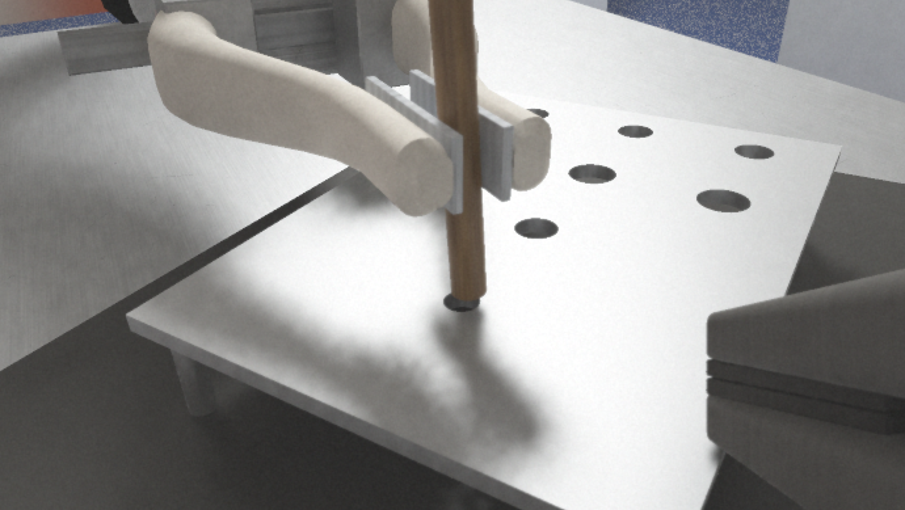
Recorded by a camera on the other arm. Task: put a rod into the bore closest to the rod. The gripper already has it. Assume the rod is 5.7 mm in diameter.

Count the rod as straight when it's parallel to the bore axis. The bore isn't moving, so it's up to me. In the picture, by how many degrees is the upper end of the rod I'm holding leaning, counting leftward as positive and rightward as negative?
2°
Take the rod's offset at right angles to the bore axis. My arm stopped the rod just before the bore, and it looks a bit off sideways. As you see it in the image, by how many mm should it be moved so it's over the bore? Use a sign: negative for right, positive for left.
+1 mm
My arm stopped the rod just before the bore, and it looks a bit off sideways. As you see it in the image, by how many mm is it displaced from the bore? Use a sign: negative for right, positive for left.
-1 mm
